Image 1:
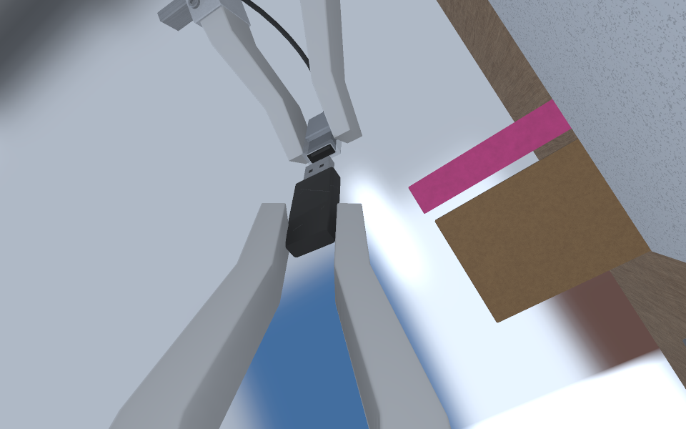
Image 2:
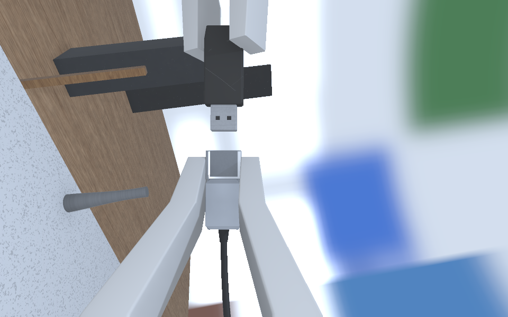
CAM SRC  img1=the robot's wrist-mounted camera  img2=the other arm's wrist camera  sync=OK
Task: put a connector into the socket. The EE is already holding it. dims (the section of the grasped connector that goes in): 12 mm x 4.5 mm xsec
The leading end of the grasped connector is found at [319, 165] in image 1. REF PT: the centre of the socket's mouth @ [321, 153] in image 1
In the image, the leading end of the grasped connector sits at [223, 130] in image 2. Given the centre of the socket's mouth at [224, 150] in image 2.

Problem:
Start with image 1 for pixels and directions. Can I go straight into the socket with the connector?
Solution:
Yes. It's lined up and straight, so push it straight in.
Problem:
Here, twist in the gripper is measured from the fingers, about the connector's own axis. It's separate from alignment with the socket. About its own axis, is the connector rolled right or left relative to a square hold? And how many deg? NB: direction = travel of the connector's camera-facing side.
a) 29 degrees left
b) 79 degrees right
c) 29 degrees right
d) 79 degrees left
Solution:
a
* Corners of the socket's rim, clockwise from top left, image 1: [306, 155], [330, 143], [335, 152], [312, 163]
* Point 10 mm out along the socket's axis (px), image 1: [319, 166]
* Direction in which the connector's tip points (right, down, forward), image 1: [0.02, -0.64, 0.77]
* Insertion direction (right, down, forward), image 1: [0.02, -0.64, 0.77]
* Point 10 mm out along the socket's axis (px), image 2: [224, 129]
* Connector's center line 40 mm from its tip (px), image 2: [224, 46]
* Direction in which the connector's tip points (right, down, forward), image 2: [0.00, 1.00, -0.04]
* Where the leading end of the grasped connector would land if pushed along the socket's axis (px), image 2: [223, 150]
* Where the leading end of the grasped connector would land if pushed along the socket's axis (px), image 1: [321, 153]
